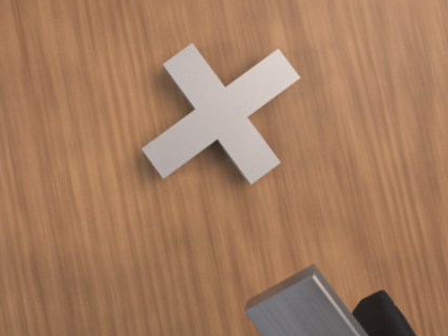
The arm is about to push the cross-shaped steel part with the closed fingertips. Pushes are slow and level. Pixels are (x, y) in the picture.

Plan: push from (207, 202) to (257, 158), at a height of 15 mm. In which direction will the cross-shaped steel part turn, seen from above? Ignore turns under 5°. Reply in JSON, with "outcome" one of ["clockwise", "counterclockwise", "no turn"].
{"outcome": "counterclockwise"}
